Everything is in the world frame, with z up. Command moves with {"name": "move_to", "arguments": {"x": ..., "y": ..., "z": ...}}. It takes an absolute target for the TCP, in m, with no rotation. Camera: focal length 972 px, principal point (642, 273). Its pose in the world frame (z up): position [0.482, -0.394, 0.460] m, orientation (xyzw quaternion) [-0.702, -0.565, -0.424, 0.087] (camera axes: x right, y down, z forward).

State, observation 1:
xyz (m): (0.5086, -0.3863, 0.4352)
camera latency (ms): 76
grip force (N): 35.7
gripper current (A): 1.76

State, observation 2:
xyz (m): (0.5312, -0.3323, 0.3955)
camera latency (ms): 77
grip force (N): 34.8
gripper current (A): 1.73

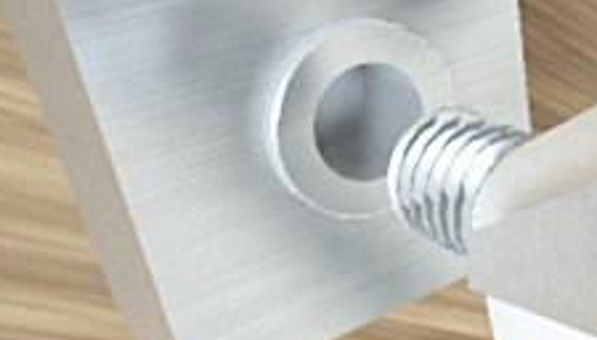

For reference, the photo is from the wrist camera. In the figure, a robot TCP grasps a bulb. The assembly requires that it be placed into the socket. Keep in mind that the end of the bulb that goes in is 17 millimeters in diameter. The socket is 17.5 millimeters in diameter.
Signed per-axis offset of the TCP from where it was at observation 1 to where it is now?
(0.0226, 0.0540, -0.0397)
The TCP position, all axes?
(0.5312, -0.3323, 0.3955)
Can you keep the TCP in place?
{"name": "move_to", "arguments": {"x": 0.5312, "y": -0.3323, "z": 0.3955}}
